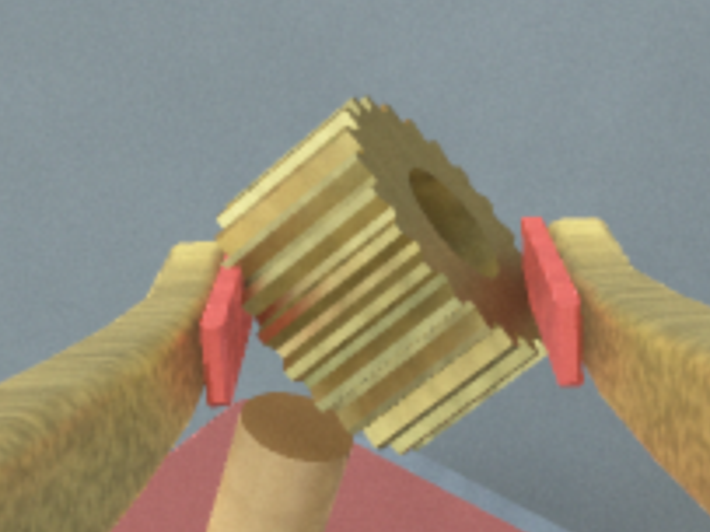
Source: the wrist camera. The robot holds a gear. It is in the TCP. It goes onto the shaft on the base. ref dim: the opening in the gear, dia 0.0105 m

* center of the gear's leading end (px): [325, 325]
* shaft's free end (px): [297, 426]
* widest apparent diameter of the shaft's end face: 117 px
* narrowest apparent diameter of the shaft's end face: 64 px
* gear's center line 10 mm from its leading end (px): [419, 249]
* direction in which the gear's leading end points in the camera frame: [-0.73, 0.58, 0.36]
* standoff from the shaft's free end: 9.9 mm
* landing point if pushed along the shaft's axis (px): [294, 425]
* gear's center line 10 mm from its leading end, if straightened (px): [358, 216]
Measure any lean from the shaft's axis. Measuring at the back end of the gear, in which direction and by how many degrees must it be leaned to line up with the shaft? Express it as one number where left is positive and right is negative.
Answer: +32°
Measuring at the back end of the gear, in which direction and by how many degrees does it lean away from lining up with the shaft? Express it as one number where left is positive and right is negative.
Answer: -32°
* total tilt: 32°
